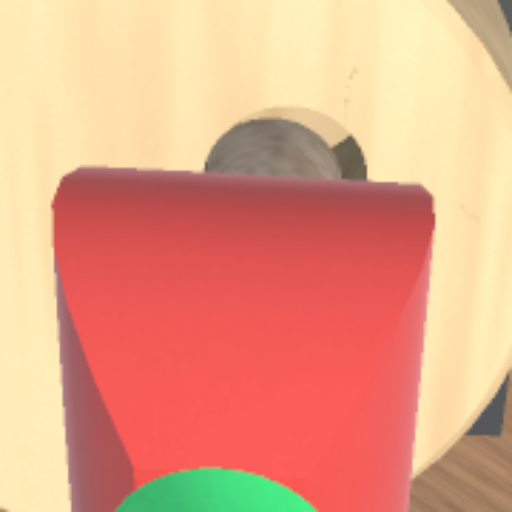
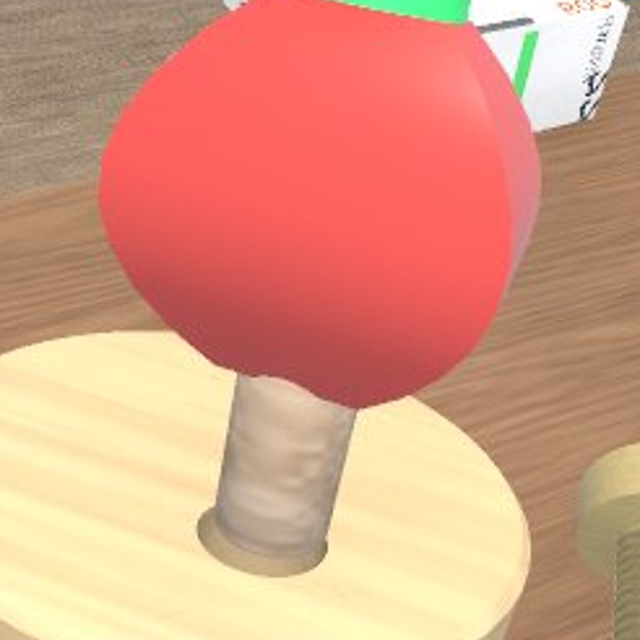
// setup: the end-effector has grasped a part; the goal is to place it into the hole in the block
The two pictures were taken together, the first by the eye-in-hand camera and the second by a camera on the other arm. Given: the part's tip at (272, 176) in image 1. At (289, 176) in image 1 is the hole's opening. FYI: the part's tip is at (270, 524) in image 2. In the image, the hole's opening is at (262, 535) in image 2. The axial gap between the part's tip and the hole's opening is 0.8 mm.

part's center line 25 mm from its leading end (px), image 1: (255, 295)
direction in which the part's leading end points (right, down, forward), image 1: [-0.01, -0.53, 0.85]
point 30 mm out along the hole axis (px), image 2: (304, 327)
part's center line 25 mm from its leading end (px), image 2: (305, 355)
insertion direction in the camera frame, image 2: [-0.18, 0.85, 0.50]
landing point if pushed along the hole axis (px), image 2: (269, 529)
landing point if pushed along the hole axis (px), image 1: (273, 173)
